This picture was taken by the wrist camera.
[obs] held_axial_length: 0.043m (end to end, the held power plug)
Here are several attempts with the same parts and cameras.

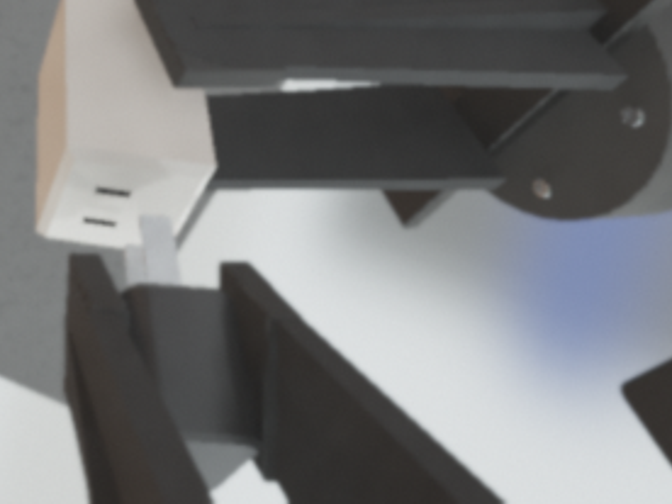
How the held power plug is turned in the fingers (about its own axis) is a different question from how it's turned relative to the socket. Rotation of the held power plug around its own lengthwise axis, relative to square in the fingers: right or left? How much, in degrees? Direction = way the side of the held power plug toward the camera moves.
4 degrees right

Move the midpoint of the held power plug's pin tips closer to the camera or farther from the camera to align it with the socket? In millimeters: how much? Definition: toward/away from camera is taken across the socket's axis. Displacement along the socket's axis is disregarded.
2.8 mm farther

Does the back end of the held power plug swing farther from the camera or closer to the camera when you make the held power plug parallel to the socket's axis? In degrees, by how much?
2 degrees closer

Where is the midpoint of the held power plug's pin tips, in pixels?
(146, 231)

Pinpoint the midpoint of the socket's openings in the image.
(106, 207)

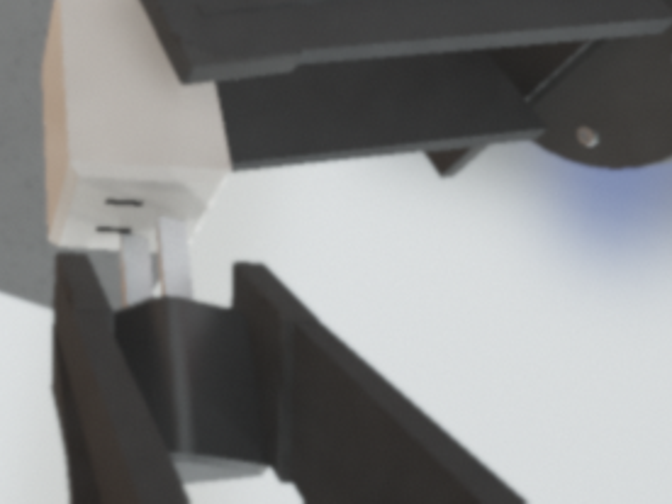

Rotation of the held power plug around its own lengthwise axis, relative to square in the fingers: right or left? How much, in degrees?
23 degrees right

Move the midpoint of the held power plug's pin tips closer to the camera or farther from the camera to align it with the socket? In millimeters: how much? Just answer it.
3.8 mm closer

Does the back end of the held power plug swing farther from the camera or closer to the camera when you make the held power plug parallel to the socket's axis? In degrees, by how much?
5 degrees closer

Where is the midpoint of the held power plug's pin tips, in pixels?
(151, 227)

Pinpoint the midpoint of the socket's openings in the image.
(118, 216)
